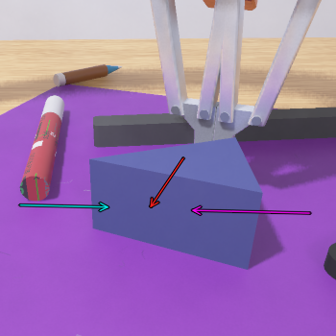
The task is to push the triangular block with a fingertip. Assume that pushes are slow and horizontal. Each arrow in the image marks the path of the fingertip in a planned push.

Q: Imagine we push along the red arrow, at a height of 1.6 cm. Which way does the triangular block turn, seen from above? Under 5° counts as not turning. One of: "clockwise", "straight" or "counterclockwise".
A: counterclockwise
